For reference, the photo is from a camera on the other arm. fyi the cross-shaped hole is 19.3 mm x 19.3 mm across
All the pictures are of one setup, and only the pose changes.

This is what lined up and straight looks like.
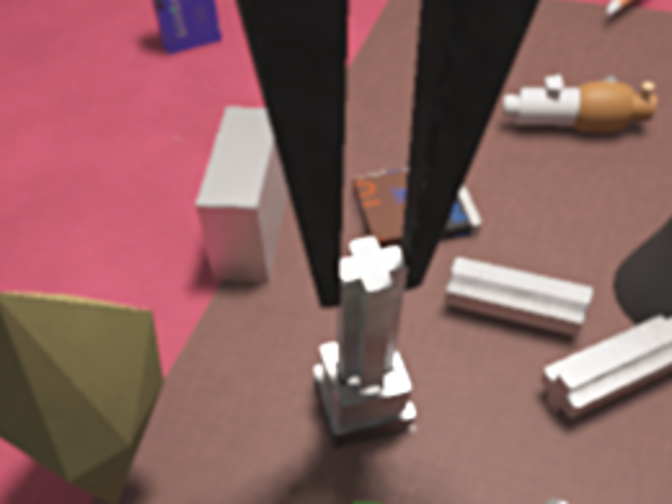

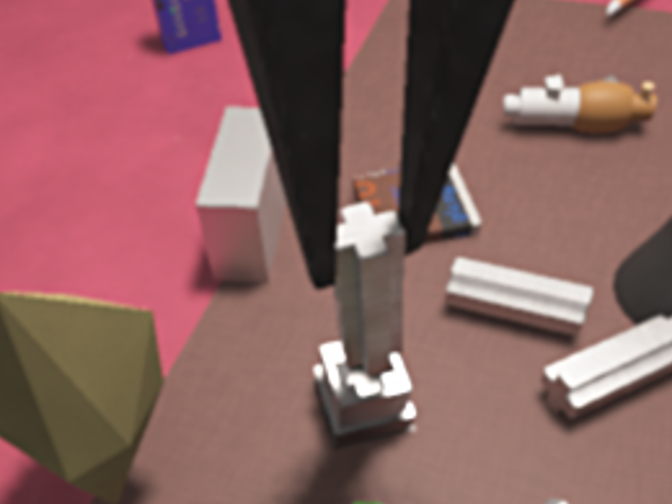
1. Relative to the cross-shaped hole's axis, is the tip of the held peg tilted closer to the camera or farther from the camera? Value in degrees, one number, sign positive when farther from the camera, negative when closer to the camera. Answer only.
-1
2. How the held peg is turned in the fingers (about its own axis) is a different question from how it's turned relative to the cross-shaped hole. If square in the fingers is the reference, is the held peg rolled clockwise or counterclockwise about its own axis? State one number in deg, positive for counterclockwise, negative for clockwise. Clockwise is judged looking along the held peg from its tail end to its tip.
-11
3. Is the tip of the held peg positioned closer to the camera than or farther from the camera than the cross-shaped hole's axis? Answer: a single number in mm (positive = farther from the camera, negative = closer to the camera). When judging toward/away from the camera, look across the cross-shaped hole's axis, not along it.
-4.9
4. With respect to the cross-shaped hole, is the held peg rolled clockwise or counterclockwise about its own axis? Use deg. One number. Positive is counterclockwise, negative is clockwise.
0
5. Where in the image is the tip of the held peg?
(371, 352)
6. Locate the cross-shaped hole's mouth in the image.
(364, 367)
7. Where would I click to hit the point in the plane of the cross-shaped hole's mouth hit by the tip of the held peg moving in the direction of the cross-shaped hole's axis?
(369, 380)

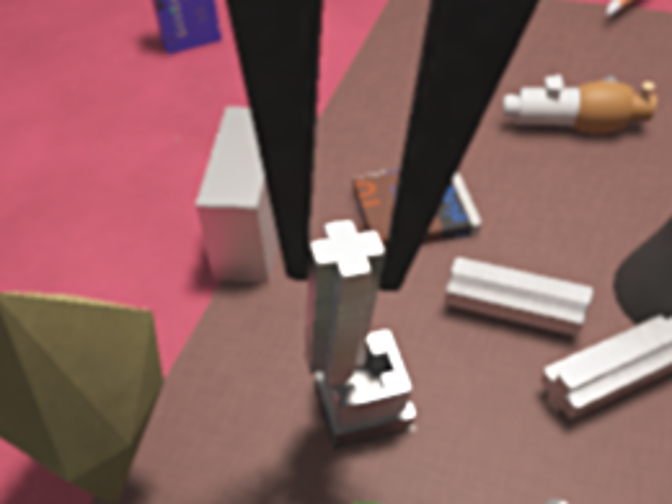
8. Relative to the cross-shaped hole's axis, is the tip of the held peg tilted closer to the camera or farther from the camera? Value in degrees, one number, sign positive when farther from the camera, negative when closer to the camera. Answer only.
-1
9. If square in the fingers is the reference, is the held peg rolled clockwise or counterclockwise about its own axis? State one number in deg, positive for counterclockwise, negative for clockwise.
+21
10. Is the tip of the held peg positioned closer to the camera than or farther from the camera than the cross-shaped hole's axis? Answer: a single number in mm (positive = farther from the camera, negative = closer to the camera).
-4.1
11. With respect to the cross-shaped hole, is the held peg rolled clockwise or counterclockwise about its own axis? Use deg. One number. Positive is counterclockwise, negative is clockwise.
0
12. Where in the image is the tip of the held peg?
(333, 361)
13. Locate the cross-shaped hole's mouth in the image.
(364, 367)
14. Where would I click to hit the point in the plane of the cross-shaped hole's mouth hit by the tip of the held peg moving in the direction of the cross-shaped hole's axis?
(334, 377)

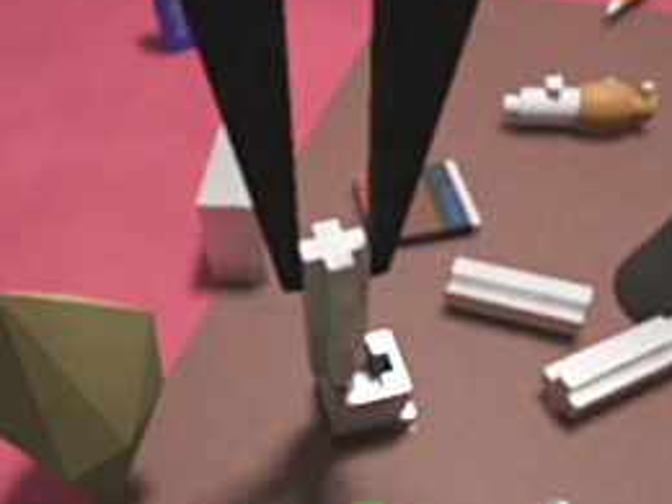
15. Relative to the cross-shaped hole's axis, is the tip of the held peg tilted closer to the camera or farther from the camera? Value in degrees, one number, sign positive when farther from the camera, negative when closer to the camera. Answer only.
-4
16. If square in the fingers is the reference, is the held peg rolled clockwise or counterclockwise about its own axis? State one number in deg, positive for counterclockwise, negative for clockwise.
+3
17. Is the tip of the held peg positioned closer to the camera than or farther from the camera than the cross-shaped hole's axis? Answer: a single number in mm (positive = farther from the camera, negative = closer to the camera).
-3.3
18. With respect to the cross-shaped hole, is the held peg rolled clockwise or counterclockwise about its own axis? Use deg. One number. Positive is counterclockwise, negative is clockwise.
+1
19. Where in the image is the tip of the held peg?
(336, 363)
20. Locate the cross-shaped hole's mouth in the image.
(364, 367)
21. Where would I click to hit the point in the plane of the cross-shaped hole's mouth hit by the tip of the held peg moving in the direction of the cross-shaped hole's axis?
(336, 375)

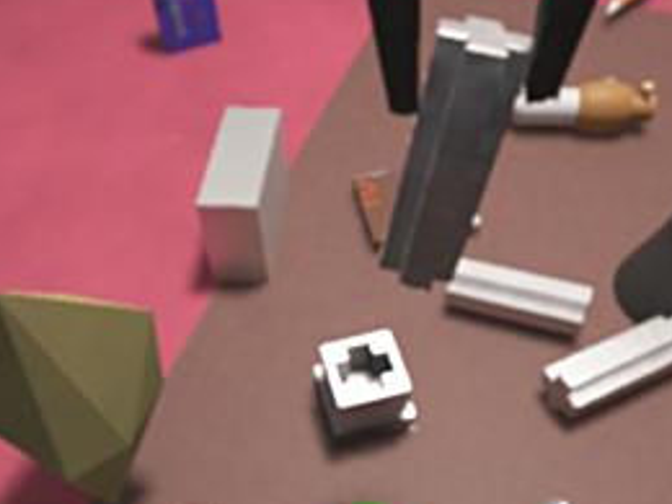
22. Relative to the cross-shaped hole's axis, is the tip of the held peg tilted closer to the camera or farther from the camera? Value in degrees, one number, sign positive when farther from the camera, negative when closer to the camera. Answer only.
-17
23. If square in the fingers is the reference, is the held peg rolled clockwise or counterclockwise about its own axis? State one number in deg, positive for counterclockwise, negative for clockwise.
-5
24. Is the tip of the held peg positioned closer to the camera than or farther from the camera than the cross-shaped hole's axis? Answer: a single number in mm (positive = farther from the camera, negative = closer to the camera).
-12.0
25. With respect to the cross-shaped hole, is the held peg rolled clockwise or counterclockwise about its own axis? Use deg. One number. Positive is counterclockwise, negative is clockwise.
-24
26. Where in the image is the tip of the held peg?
(415, 269)
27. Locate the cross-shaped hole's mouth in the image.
(364, 367)
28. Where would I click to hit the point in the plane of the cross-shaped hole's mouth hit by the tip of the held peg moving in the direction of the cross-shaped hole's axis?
(395, 401)

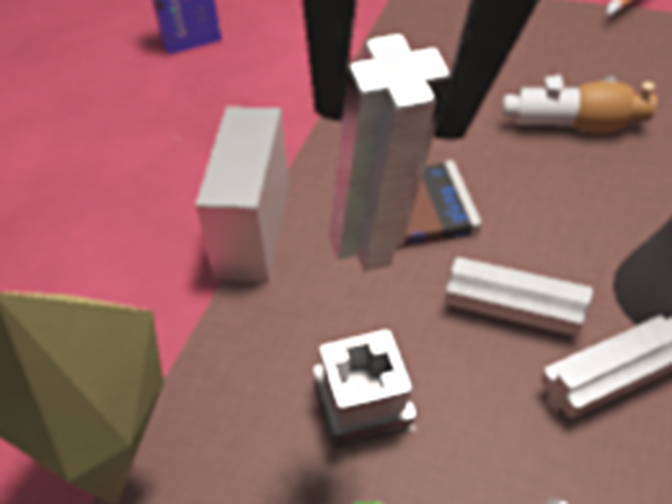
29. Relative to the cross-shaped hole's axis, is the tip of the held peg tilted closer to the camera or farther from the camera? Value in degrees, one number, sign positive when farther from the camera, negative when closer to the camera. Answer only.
+4
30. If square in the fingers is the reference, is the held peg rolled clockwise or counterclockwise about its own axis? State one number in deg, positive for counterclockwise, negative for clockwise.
+28
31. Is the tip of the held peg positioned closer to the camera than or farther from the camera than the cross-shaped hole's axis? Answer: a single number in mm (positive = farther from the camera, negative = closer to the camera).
+1.0
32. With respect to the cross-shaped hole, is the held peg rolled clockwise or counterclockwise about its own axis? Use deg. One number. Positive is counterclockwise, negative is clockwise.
+3
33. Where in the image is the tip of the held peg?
(365, 242)
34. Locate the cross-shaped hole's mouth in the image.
(364, 367)
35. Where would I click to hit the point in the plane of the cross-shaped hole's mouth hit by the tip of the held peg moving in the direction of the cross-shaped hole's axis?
(359, 364)

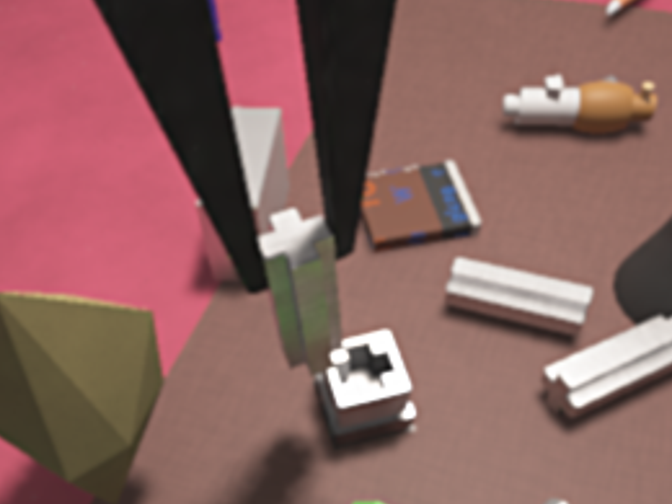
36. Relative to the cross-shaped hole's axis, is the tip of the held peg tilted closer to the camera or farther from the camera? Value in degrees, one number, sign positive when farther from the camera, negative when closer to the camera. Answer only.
+1
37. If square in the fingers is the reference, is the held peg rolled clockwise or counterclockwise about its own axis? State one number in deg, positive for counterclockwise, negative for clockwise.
-4
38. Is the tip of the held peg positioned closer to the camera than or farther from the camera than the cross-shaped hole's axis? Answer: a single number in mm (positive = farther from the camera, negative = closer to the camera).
-4.1
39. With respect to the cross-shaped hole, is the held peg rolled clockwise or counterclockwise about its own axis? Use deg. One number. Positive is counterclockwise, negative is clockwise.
+6
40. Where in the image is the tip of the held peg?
(312, 351)
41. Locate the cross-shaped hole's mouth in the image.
(364, 367)
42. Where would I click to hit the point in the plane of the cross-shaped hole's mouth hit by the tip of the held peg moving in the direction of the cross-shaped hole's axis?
(314, 378)

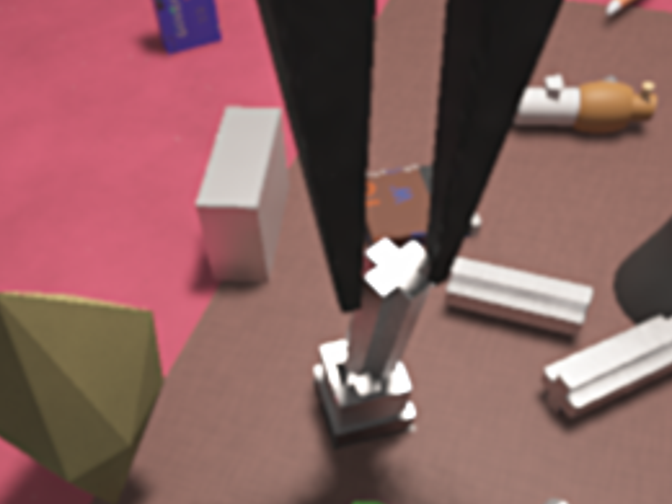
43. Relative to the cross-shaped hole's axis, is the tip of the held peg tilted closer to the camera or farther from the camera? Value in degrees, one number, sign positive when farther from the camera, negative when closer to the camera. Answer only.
+6
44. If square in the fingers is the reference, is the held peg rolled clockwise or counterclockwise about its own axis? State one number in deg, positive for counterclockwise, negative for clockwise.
+22
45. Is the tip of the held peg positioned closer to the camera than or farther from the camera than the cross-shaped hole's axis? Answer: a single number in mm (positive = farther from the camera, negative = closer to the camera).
+1.2
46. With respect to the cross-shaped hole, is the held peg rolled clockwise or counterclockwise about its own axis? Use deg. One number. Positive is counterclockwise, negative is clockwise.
+26
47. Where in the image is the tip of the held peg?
(370, 357)
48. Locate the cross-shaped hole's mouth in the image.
(364, 367)
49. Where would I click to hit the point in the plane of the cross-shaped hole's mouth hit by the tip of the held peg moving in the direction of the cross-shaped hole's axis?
(370, 364)
